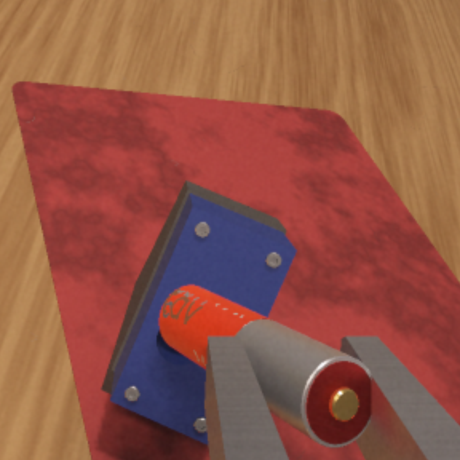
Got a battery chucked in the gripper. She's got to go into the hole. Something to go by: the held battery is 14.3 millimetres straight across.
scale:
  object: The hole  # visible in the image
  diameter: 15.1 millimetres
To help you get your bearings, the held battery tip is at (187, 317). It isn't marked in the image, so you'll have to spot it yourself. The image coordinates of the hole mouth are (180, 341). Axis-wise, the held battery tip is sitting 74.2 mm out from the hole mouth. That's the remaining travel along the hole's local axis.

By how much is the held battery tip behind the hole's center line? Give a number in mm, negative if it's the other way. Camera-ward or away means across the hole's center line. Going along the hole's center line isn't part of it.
-31.7
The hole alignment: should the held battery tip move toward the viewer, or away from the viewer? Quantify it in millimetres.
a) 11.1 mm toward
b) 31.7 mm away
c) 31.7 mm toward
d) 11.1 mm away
b
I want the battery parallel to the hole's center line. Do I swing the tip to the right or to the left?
right
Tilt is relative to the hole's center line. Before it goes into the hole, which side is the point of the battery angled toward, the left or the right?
It's angled toward the left.
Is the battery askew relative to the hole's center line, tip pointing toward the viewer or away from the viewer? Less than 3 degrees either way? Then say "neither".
neither
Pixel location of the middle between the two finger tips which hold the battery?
(287, 366)
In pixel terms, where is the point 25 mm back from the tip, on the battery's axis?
(251, 353)
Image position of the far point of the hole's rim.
(182, 365)
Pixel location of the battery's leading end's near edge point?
(185, 285)
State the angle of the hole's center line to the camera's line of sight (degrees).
20
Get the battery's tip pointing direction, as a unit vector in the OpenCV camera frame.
[-0.35, 0.00, 0.94]
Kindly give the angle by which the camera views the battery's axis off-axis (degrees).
32
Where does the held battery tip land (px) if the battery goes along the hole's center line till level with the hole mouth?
(179, 242)
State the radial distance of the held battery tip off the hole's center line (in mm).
31.8
